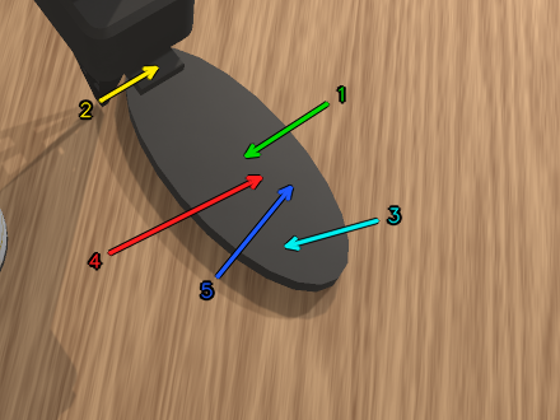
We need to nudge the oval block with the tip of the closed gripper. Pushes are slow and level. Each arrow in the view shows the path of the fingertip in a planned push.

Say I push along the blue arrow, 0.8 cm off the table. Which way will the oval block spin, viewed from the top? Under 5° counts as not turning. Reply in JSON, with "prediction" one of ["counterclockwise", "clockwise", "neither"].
{"prediction": "counterclockwise"}

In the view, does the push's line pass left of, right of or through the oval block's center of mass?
Right of it

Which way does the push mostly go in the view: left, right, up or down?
up

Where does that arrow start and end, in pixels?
From [217, 276] to [290, 187]
